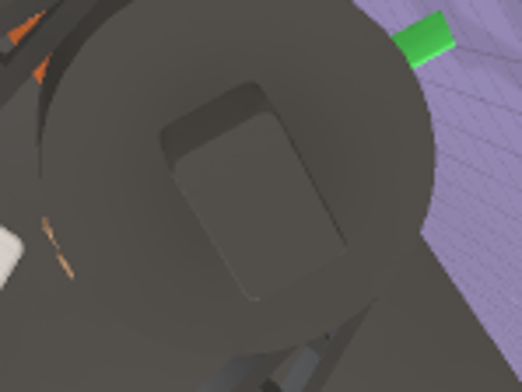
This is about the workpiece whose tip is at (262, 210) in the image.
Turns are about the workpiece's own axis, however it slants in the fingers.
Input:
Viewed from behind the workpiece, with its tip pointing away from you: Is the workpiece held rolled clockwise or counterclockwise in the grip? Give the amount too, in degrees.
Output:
Counterclockwise, 18 degrees
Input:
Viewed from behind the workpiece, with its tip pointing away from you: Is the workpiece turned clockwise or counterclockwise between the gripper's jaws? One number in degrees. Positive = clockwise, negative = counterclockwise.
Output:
-18
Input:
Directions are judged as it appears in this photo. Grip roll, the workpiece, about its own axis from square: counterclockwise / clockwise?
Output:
Clockwise
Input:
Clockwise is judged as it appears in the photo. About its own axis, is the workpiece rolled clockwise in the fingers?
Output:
Yes
